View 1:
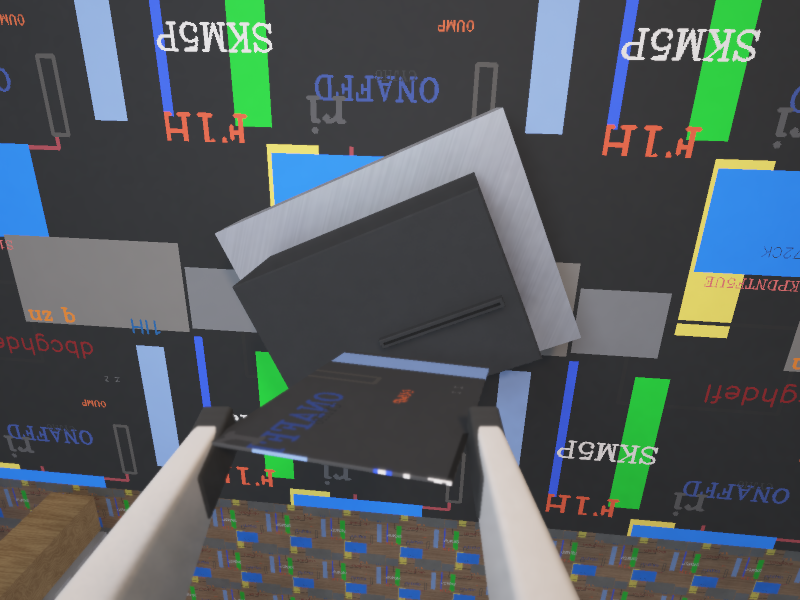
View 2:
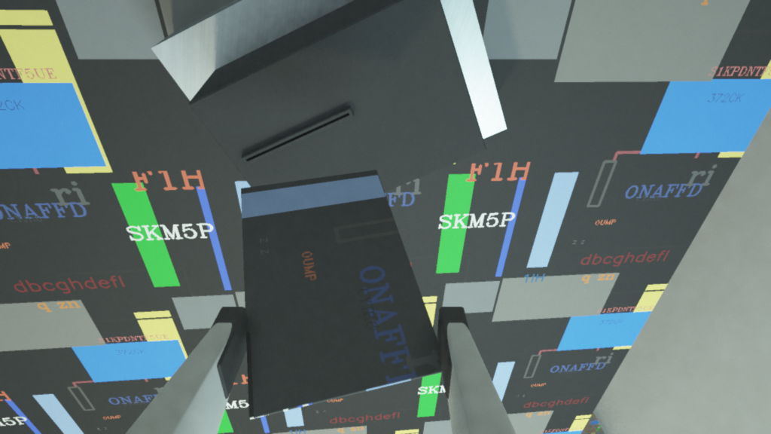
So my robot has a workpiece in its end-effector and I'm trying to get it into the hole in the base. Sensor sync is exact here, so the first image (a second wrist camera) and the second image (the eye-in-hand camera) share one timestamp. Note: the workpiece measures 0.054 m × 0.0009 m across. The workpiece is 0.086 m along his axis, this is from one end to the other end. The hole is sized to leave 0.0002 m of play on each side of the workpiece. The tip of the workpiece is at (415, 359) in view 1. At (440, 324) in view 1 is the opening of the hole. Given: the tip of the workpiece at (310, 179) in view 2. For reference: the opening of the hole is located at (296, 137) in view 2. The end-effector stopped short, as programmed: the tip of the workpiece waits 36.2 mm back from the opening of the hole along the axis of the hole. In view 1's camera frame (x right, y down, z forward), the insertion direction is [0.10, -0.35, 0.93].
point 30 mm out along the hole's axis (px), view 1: (438, 356)
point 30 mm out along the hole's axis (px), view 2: (291, 169)
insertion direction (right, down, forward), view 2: [-0.10, -0.58, 0.81]
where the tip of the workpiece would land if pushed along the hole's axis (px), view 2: (314, 140)
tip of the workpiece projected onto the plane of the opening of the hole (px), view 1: (421, 320)
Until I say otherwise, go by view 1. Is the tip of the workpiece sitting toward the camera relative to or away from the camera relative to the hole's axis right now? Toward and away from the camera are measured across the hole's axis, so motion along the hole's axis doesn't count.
toward
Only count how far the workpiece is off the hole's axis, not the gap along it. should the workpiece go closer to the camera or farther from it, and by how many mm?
farther from the camera, 1 mm
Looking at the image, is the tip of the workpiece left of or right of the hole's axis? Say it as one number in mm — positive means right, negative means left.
-8
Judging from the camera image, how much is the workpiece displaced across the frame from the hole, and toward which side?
8 mm toward the left
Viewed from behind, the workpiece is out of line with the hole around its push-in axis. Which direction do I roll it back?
Counterclockwise
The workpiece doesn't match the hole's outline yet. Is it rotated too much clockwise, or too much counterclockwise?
It's rotated too much clockwise.
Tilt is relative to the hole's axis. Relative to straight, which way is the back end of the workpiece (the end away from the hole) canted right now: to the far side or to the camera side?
Camera side
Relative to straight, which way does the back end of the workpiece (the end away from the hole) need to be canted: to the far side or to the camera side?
Far side
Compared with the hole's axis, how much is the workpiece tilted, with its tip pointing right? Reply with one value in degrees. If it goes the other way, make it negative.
+10.0
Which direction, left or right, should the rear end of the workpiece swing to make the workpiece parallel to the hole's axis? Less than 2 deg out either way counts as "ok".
right
